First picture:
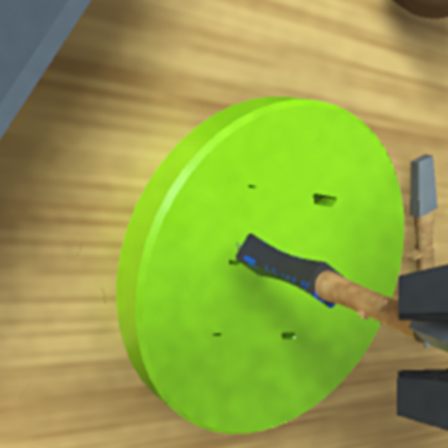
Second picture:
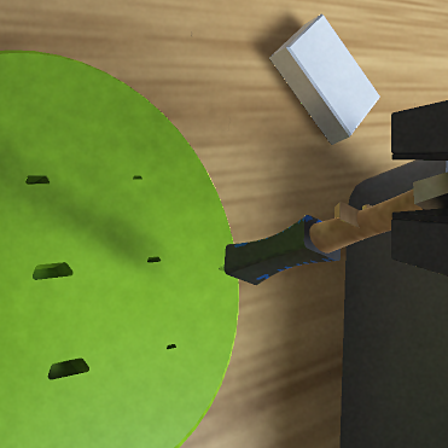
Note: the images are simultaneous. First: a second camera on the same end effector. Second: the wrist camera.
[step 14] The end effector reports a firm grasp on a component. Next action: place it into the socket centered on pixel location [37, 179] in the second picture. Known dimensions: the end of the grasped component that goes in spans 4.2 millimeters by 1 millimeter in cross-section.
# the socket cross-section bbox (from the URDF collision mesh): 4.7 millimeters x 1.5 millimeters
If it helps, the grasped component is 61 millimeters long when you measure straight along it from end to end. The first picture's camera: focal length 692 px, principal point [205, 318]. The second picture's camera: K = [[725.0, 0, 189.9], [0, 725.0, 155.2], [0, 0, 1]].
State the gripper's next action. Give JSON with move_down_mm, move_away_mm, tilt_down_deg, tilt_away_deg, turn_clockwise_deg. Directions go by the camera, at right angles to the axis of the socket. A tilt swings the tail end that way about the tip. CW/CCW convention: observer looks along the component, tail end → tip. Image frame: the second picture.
{"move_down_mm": -30.0, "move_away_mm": -22.5, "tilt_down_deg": 0, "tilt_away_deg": 0, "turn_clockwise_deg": -22}
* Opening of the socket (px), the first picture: [288, 336]
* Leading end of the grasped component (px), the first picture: [241, 248]
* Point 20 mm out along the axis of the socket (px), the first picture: [347, 367]
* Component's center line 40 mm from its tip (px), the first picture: [396, 314]
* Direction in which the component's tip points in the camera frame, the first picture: [-0.56, -0.33, 0.76]
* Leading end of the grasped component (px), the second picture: [226, 270]
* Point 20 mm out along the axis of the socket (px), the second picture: [94, 141]
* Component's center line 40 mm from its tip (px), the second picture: [398, 212]
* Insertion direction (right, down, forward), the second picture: [-0.61, 0.33, 0.72]
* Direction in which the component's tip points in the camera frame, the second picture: [-0.61, 0.33, 0.72]
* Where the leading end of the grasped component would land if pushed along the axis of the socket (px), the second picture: [191, 281]
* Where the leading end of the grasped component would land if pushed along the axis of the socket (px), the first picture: [210, 235]
